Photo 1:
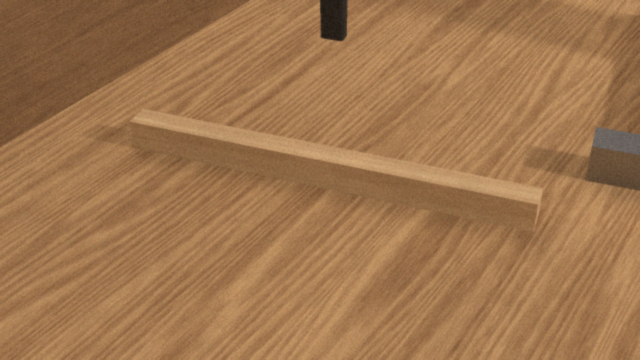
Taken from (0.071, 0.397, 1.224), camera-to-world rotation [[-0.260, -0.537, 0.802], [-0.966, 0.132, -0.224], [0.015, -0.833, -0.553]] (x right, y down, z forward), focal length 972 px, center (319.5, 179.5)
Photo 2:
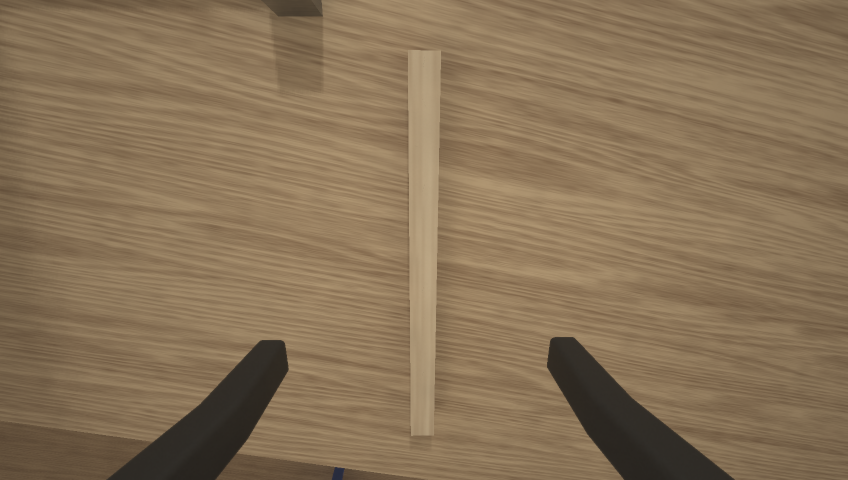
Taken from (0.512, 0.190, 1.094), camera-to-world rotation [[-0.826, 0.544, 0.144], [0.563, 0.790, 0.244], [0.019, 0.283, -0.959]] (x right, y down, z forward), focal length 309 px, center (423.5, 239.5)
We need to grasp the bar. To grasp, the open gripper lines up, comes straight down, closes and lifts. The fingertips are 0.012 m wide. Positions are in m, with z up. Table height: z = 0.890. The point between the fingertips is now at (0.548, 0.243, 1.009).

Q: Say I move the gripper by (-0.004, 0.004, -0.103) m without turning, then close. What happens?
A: It's held firmly, and lifts cleanly.

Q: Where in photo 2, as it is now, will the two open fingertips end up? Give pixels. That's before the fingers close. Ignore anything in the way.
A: (361, 254) and (491, 254)

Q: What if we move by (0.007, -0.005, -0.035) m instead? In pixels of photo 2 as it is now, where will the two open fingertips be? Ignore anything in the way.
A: (298, 303) and (494, 301)

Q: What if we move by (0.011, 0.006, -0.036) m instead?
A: (310, 326) and (499, 325)

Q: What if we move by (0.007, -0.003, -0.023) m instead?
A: (290, 321) and (505, 319)

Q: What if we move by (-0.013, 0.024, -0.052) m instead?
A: (382, 308) and (552, 307)

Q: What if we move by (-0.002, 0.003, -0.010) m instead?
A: (309, 340) and (546, 338)

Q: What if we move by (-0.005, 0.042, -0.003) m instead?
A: (379, 424) and (610, 420)

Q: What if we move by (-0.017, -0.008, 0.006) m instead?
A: (305, 322) and (594, 319)
